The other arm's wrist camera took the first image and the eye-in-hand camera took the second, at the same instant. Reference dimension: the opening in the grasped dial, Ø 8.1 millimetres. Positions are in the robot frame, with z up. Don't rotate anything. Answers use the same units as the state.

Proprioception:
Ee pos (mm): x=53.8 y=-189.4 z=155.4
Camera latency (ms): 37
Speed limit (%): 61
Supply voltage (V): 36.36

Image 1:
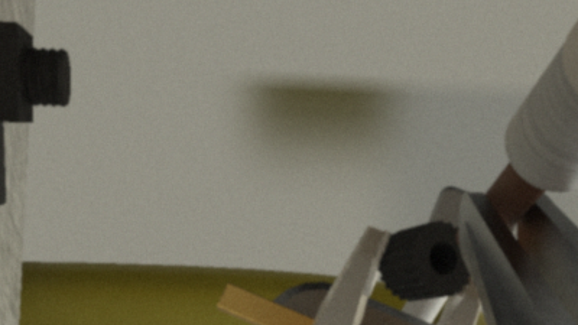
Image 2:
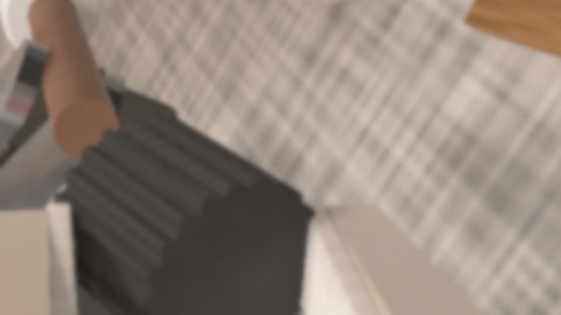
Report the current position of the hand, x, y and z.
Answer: x=53.8 y=-189.4 z=155.4

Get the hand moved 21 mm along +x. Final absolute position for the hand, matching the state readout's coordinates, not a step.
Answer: x=74.8 y=-189.4 z=155.4
